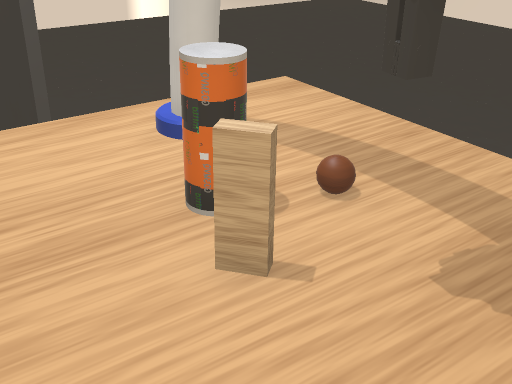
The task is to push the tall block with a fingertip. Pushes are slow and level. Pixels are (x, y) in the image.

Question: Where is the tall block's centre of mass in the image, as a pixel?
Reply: (244, 200)
